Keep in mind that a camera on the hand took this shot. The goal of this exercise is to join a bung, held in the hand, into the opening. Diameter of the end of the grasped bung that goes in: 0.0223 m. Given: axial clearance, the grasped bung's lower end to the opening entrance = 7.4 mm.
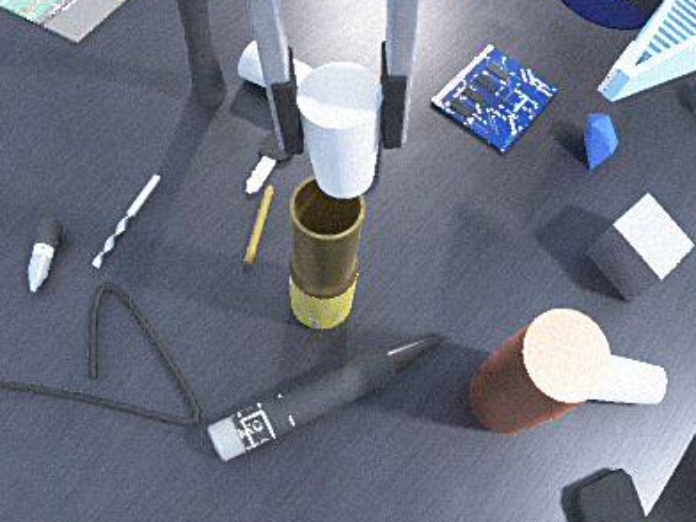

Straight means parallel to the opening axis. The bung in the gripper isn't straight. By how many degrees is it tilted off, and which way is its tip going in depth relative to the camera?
2°, tip away from the camera
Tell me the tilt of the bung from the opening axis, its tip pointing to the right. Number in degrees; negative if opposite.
5
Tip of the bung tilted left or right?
Right
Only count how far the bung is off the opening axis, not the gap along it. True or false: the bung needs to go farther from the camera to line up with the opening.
False
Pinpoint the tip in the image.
(344, 173)
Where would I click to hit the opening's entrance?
(327, 205)
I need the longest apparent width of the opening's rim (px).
67 px
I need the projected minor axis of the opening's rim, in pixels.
58 px
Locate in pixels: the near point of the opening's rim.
(324, 235)
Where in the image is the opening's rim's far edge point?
(330, 177)
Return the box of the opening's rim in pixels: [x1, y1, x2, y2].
[294, 177, 360, 235]
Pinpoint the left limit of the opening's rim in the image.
(294, 202)
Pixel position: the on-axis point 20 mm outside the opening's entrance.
(329, 174)
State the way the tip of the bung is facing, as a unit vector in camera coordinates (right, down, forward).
[0.02, 0.26, 0.97]
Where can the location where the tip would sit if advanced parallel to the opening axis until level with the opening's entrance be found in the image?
(343, 184)
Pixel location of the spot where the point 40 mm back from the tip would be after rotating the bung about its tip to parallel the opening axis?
(352, 99)
